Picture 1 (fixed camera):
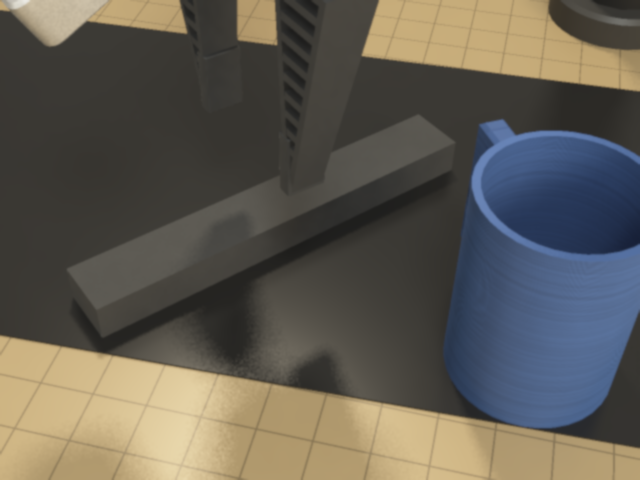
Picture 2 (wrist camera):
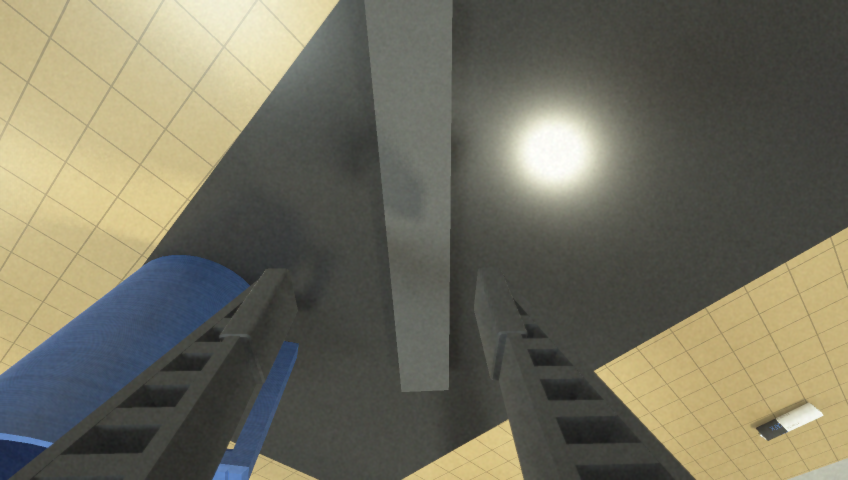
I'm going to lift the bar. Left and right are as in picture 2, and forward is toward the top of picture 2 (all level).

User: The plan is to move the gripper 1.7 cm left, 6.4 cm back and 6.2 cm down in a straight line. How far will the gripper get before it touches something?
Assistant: About 7.7 cm
